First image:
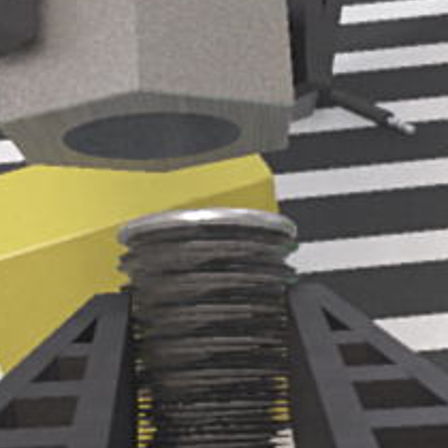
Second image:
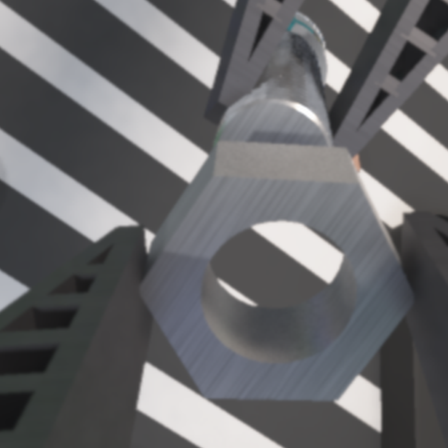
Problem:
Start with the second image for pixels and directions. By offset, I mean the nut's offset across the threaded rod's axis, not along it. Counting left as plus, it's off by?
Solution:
-2 mm
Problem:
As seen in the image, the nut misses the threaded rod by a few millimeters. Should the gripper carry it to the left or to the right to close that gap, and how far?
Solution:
To the left, 2 mm
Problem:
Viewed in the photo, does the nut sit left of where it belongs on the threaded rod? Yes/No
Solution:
No
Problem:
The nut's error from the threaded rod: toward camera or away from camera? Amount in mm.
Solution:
Away from camera, 12 mm.
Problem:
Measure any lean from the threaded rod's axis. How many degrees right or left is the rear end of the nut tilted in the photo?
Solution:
3° right.
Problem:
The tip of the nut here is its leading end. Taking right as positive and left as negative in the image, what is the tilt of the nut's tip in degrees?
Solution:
-3°
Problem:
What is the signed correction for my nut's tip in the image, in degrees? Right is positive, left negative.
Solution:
3°
